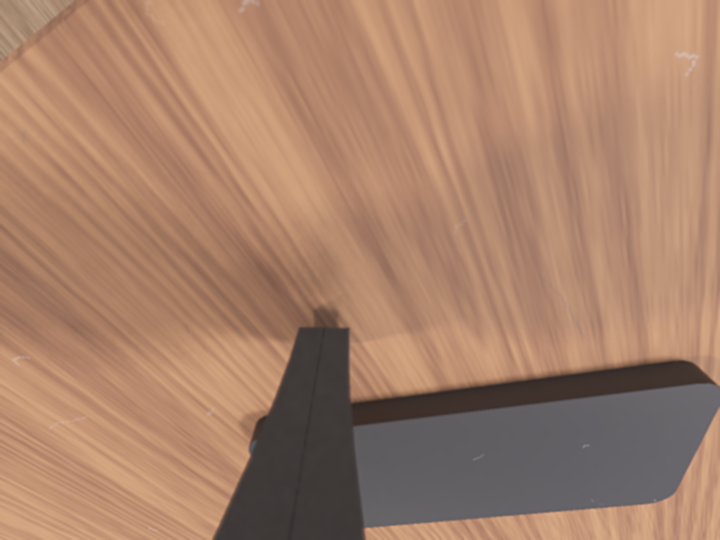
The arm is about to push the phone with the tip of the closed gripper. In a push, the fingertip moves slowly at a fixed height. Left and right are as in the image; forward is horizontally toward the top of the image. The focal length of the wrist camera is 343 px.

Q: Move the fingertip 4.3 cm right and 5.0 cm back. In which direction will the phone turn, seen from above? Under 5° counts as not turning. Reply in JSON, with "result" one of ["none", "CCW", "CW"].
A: {"result": "none"}
